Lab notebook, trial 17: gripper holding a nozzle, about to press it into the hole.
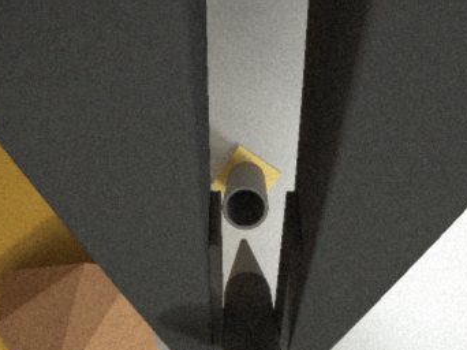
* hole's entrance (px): x=245, y=208
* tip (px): x=243, y=241
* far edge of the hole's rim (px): x=244, y=226

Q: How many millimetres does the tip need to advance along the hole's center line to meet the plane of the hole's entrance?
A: Can't tell exactly from nearly end-on: probably 21 to 41 mm. A side view would help.
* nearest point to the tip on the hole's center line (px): x=244, y=228
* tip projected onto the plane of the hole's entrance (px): x=244, y=220

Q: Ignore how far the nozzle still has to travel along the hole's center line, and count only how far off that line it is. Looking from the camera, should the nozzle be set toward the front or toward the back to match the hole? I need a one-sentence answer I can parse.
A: It should be set toward the front.

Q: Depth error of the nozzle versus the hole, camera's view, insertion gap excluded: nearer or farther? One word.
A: farther

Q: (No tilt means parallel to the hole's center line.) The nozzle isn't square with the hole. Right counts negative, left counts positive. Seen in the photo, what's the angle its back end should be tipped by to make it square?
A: 1.8°

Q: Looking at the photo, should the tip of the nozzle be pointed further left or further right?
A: It should be pointed further right.

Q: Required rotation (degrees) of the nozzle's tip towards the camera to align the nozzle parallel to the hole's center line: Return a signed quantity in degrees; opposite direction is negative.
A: 1.2

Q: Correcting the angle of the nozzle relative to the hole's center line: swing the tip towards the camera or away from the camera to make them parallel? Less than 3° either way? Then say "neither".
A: neither
